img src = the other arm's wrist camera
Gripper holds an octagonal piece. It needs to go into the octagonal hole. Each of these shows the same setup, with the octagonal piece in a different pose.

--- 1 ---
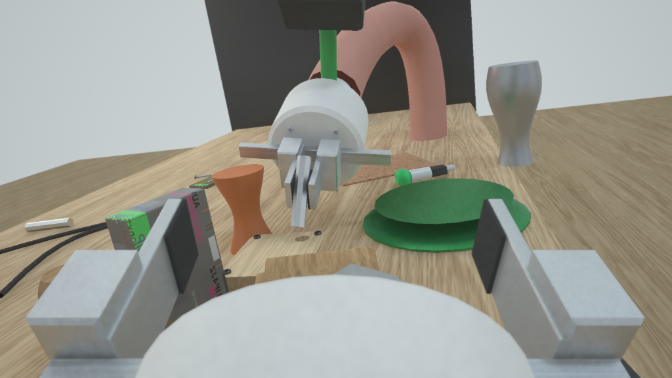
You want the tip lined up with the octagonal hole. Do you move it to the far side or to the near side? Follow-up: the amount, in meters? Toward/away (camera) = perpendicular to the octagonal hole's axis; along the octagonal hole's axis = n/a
0.0040 m to the far side
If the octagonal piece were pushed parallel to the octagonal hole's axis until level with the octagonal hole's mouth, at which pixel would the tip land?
(300, 241)
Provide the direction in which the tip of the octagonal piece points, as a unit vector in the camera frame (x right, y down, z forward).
[-0.08, 0.98, -0.16]

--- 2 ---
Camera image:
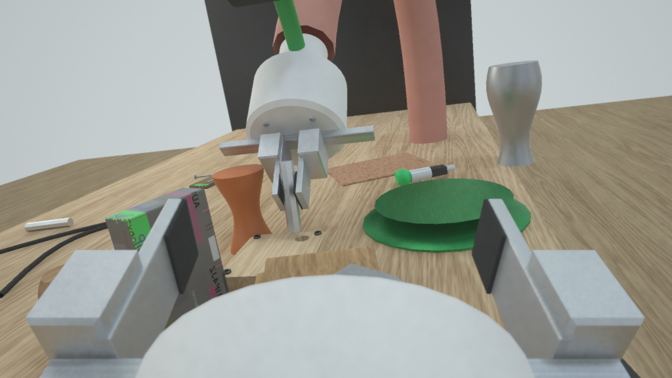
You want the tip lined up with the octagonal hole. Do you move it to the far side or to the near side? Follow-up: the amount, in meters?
0.0041 m to the near side
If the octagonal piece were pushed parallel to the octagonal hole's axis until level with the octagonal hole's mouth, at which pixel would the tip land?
(296, 237)
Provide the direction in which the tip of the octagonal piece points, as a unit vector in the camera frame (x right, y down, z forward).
[0.11, 0.98, 0.16]

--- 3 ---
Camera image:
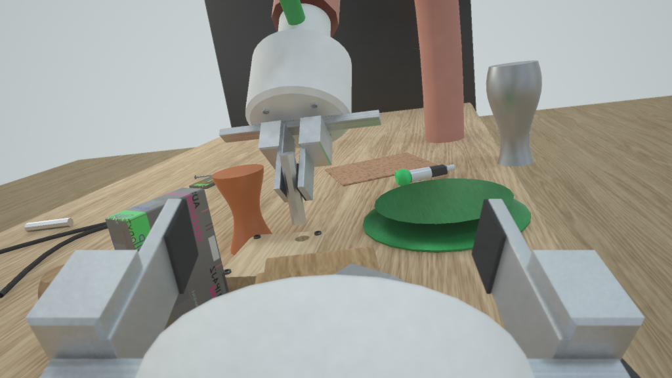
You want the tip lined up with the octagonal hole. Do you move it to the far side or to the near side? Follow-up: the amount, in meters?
0.0000 m
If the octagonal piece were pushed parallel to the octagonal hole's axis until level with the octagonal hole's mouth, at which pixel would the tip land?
(302, 238)
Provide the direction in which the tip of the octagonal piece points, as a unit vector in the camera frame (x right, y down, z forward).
[0.14, 0.95, 0.29]

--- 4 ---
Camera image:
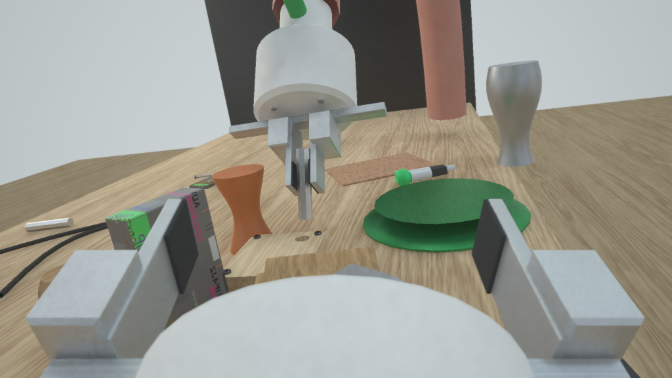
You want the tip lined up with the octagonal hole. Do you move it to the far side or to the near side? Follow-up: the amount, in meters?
0.0070 m to the near side
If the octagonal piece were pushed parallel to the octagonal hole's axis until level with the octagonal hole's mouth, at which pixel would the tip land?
(308, 233)
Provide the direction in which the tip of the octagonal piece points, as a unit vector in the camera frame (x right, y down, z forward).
[0.03, 0.99, 0.13]

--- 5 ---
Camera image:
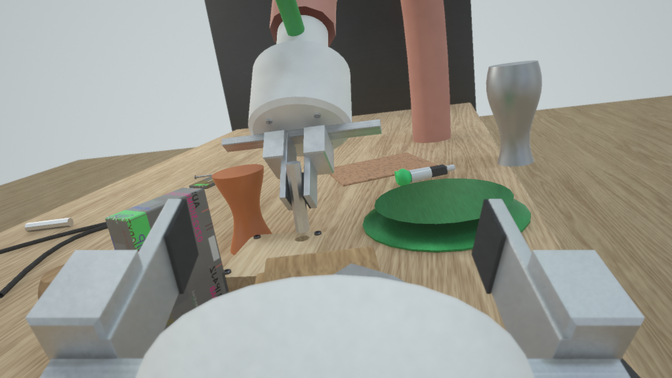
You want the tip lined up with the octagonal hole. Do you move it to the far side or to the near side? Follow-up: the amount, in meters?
0.0039 m to the near side
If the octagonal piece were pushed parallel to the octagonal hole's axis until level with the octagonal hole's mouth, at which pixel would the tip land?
(304, 236)
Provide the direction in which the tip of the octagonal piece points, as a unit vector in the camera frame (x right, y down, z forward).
[0.12, 0.95, 0.29]

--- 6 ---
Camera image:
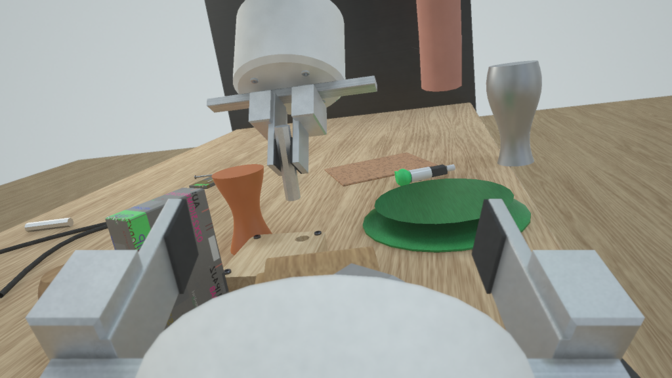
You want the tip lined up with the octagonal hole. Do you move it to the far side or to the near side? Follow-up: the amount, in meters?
0.0036 m to the far side
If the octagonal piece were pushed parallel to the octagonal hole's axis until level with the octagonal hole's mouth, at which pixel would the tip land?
(300, 240)
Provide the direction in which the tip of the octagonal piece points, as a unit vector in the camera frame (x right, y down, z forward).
[0.12, 0.94, 0.31]

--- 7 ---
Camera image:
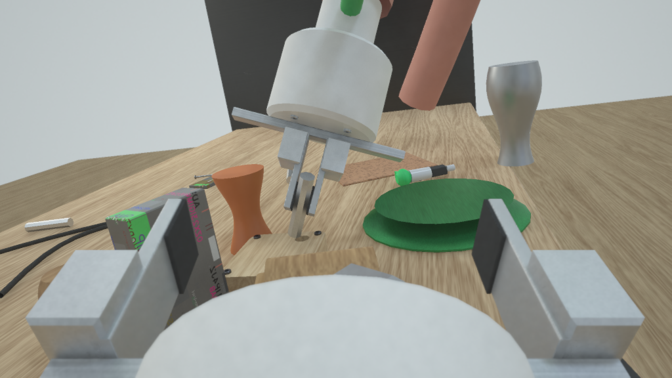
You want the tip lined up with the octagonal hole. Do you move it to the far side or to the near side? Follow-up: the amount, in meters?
0.0016 m to the near side
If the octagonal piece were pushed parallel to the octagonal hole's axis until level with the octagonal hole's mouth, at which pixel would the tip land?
(295, 238)
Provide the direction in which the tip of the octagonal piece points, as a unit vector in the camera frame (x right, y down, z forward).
[-0.22, 0.79, 0.57]

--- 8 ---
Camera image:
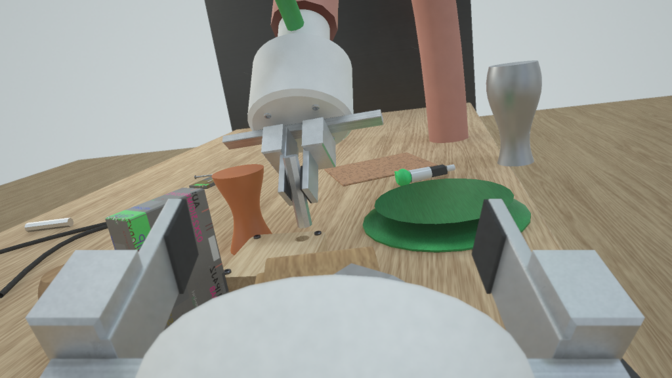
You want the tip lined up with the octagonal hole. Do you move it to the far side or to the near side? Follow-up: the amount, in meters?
0.0030 m to the far side
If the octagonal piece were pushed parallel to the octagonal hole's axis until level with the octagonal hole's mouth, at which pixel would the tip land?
(307, 239)
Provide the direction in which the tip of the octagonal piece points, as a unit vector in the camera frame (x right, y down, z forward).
[0.18, 0.95, 0.25]
